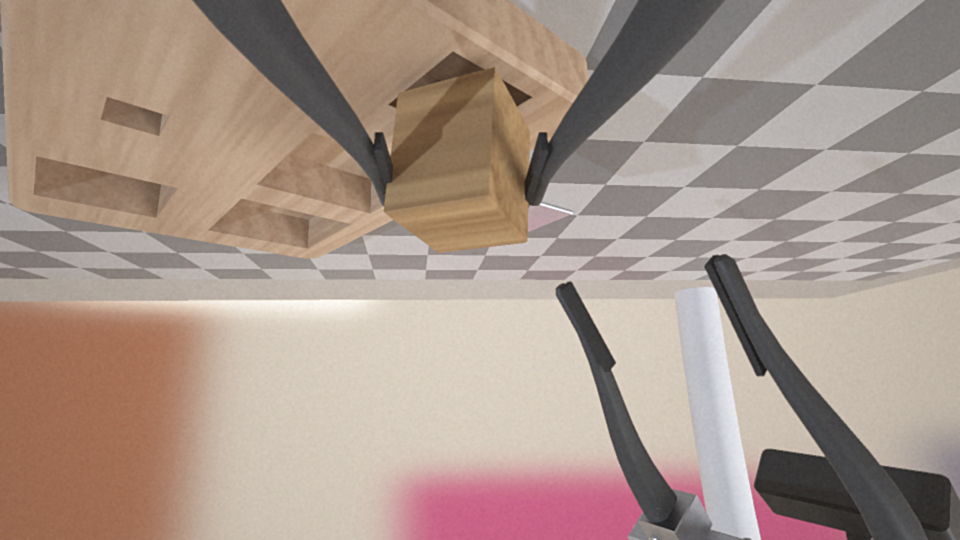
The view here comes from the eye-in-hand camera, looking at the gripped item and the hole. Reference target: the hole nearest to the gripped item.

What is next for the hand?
Swing the gripped item's back end 4.7 deg right and 4.5 deg to the far side, pivoting on its leading end. Roll it 24.0 deg counterclockwise, as seen from its back end. Move the gripped item 2.2 mm left. Then guide it straight in.
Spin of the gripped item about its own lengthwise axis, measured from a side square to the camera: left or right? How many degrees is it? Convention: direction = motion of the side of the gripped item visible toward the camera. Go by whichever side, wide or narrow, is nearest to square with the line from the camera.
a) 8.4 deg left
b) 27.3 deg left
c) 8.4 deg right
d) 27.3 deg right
b
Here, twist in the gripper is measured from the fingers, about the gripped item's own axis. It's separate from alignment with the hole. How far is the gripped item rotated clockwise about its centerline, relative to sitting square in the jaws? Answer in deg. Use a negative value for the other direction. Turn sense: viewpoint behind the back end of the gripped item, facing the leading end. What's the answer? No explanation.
-25.4
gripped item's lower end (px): [467, 110]
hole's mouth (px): [459, 101]
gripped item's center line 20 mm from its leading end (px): [463, 169]
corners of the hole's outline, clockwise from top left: [387, 104], [452, 51], [532, 97], [465, 138]
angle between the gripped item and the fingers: 86.0 deg
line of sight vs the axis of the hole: 56.3 deg
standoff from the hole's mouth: 3.4 mm
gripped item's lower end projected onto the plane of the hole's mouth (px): [467, 100]
